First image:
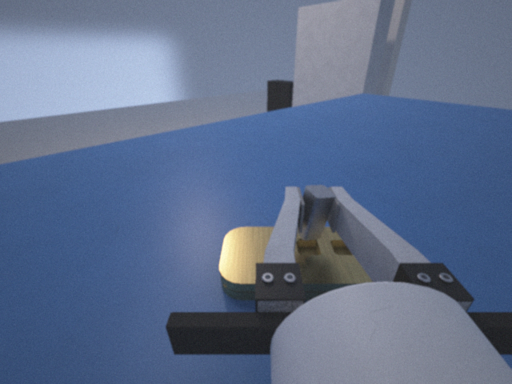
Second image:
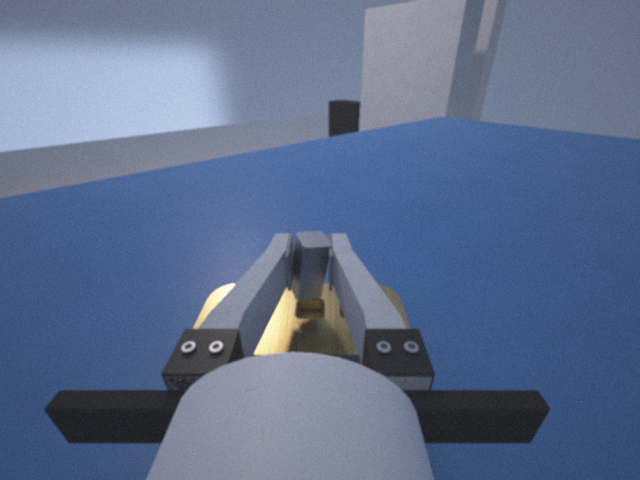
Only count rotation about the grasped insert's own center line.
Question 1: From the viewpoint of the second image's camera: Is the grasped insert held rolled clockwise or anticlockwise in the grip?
Anticlockwise
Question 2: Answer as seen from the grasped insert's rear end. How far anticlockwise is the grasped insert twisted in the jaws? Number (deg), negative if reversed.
20.7
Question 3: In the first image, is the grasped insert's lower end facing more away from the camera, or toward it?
Away
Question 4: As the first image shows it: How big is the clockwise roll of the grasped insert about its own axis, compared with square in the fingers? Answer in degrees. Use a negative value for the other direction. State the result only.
-20.7
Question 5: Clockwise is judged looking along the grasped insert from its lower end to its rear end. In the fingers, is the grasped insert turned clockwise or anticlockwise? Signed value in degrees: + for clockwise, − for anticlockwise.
20.7
